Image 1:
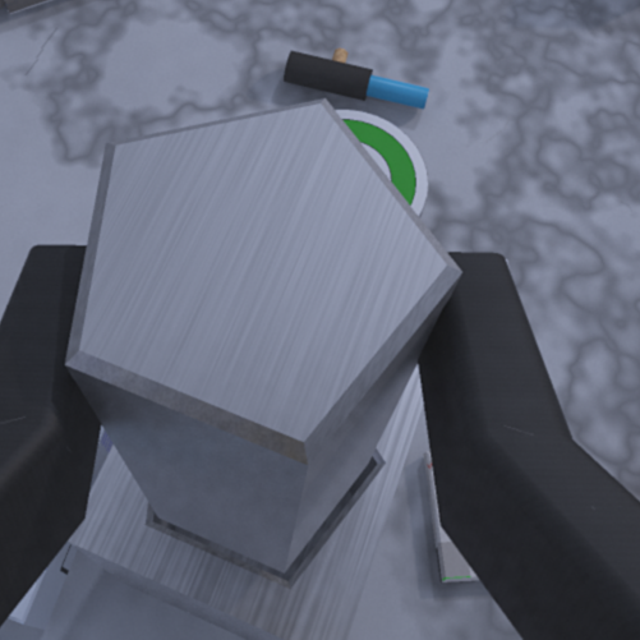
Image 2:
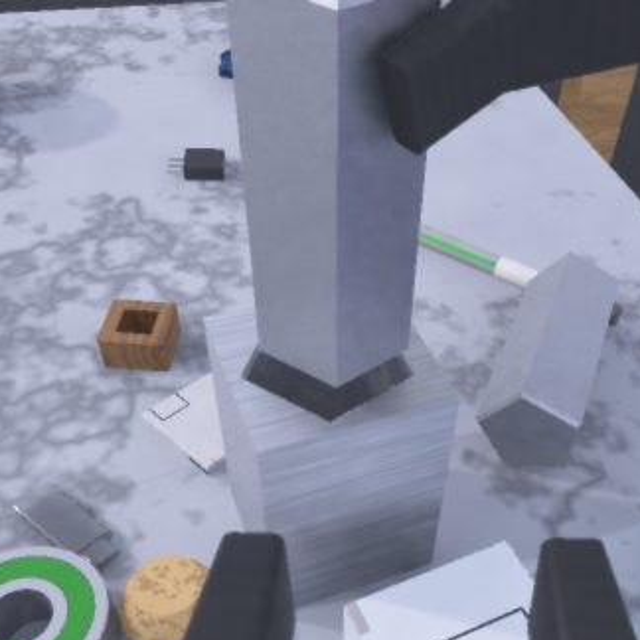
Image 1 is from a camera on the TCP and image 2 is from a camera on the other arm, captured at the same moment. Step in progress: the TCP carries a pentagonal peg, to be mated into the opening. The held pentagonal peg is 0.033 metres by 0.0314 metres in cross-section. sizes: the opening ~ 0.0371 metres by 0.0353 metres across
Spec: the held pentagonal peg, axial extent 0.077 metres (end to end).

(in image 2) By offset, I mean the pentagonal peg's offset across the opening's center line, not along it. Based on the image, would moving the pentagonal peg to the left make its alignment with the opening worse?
No
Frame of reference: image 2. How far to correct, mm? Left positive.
1.4 mm
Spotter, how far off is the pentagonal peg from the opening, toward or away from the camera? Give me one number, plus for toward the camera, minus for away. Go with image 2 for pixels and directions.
-0.9 mm
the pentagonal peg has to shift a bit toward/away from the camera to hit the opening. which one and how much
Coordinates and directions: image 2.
toward, 0.9 mm
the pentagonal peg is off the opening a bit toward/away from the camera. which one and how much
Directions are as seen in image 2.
away, 0.9 mm
